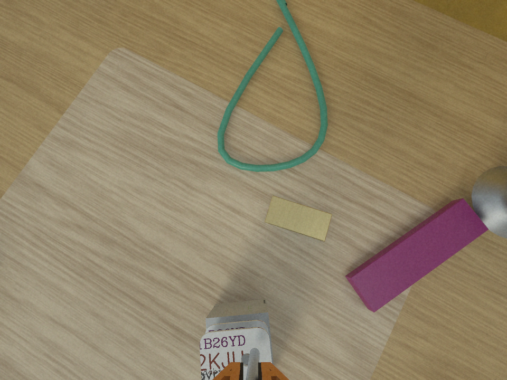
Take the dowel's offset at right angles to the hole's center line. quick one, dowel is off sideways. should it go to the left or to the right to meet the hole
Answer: to the left
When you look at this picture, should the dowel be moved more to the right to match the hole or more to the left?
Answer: left
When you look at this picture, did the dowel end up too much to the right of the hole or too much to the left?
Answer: right
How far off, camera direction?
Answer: 5 mm too close to the camera.
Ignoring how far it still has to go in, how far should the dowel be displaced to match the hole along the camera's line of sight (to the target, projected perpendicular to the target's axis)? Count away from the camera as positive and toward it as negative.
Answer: +5 mm
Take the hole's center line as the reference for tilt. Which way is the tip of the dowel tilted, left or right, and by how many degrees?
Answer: Right, 2 degrees
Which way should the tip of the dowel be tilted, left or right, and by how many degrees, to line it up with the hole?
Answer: Left, 2 degrees
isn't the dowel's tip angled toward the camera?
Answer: no
